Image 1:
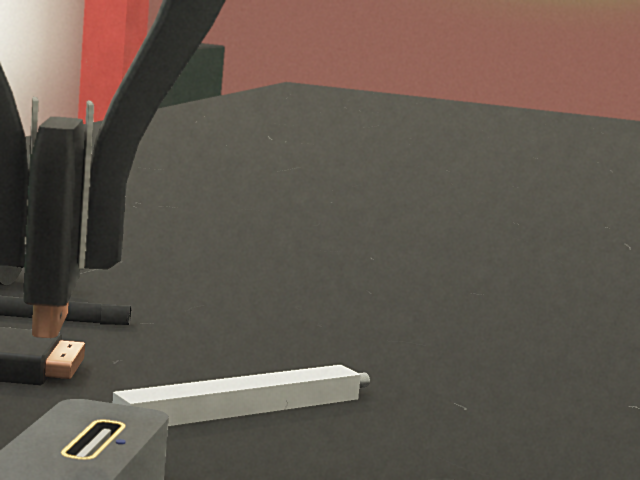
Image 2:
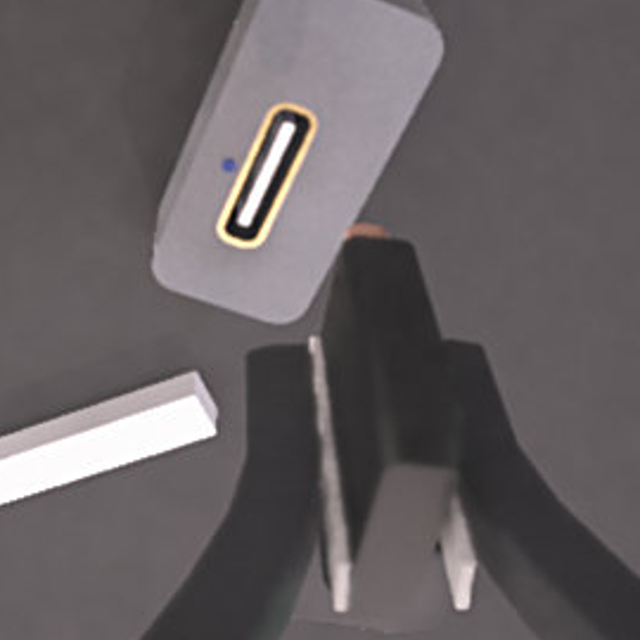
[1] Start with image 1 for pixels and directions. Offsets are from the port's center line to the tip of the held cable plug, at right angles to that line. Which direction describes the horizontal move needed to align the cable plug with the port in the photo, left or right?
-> Right
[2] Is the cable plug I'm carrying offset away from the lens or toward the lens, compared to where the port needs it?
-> It's offset away from the lens.
